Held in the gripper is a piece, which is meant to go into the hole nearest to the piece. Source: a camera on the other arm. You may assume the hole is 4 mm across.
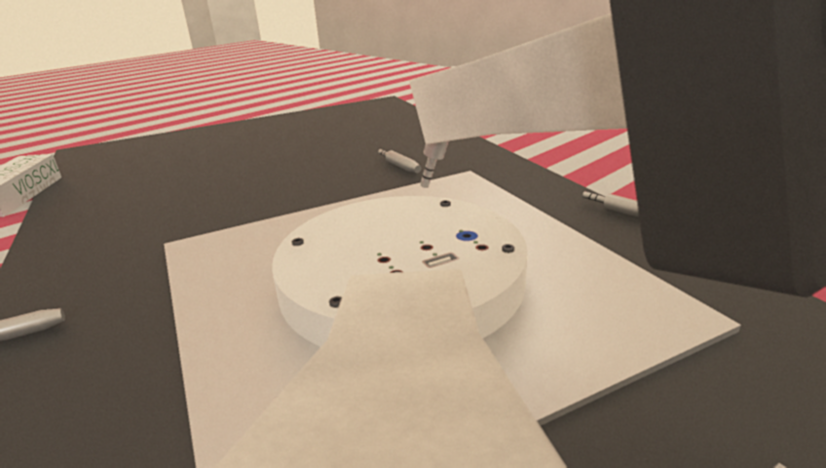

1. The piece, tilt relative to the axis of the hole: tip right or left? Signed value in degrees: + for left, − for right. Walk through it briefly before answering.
Tip at (424, 186)
10 mm back along its center line: (430, 164)
If it were straight, that would be at (423, 162)
The difference has a component of 7.7 px right
At about 2.61 px/mm, that's 7.7 / 2.61 = 3.0 mm
Its rear end leans asin(3.0 / 10) = 17° that way, so its tip points left
So: 17
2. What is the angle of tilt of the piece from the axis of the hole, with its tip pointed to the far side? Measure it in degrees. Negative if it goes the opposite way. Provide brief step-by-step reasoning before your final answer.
If it were straight, the piece would be seen about 67° from end-on
It's seen about 64° from end-on
Its rear end leans 67 - 64 = 3° to the near side, so its tip points to the far side
So: 3
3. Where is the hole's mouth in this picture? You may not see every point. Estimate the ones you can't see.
(426, 247)
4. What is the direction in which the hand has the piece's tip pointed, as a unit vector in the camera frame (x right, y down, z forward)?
[-0.24, 0.83, 0.51]
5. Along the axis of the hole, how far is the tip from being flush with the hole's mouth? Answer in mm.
27.2 mm
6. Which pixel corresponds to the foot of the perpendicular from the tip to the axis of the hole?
(424, 186)
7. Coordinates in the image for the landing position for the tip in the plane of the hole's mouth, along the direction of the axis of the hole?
(426, 247)
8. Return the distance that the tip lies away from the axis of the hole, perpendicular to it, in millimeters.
0.0 mm
